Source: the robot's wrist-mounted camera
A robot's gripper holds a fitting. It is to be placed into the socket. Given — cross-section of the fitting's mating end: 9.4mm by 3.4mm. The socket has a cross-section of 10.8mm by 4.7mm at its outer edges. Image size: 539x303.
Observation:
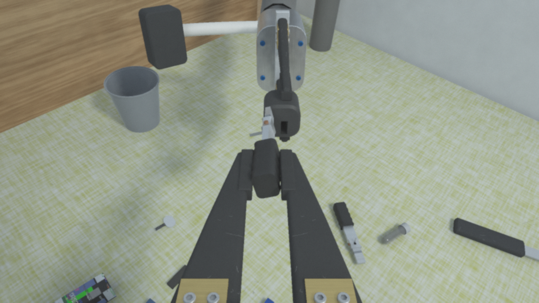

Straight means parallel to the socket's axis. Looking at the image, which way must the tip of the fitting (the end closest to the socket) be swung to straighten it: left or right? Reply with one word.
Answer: left
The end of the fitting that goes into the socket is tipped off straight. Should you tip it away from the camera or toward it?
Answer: toward
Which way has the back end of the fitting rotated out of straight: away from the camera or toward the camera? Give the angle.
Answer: Toward the camera, 3°
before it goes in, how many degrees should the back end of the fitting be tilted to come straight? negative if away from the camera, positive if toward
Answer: -3°
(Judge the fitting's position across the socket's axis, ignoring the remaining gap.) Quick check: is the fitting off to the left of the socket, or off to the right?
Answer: It's off to the left.
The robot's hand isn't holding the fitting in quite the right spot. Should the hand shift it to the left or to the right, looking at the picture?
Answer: It should shift it to the right.
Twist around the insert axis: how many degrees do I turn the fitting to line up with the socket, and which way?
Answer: 15°, clockwise
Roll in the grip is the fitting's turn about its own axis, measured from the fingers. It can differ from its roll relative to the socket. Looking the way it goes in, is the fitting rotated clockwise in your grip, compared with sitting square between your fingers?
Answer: No
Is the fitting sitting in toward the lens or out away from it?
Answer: in
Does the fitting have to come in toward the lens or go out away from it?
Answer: out
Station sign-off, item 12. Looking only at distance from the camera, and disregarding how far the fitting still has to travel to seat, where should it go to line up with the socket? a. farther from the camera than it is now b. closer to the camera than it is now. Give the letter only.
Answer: a
